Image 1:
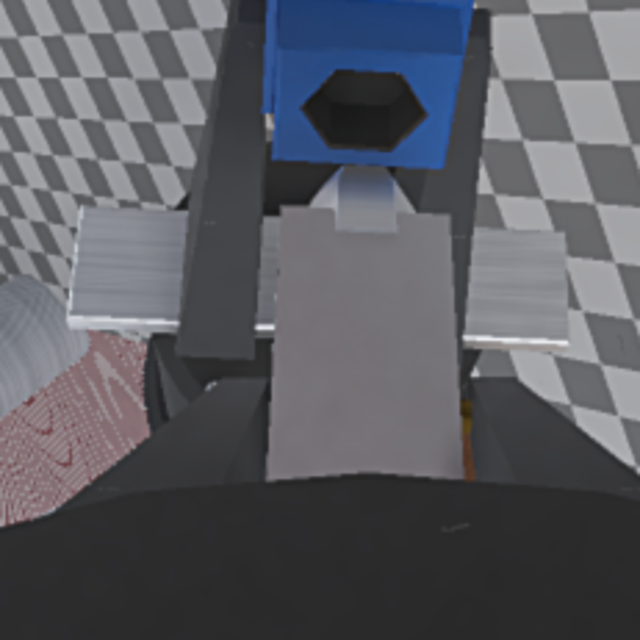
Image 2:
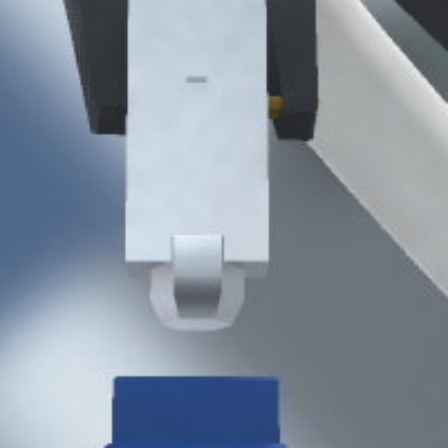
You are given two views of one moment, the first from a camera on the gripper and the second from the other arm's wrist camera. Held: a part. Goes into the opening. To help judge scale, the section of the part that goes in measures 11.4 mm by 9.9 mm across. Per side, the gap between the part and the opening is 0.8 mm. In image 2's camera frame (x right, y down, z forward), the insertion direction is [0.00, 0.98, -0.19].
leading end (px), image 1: (362, 188)
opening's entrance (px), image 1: (364, 111)
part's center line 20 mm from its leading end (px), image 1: (362, 341)
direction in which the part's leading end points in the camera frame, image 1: [0.00, -0.72, 0.69]
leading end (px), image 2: (197, 325)
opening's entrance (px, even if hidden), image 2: (195, 386)
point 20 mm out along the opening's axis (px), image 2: (195, 231)
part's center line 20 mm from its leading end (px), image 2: (197, 168)
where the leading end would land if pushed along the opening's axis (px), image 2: (197, 380)
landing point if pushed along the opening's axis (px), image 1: (362, 142)

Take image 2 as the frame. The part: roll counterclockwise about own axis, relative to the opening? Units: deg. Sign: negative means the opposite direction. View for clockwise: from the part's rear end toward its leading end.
0

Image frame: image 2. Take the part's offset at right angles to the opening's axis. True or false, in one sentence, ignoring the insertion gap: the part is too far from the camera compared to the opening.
False, it is not too far from the camera.

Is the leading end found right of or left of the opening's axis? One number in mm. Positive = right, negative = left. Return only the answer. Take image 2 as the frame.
+0.2
